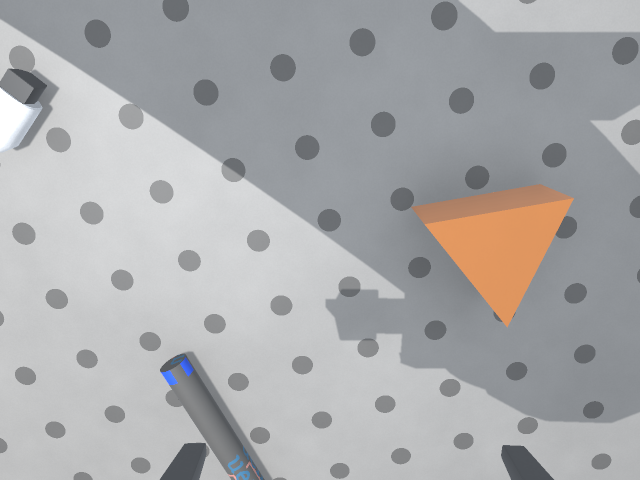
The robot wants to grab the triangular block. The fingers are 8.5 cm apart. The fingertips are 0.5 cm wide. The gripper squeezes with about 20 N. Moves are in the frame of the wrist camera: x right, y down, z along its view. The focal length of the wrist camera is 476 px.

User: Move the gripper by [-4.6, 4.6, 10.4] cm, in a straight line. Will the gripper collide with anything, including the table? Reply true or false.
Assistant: false
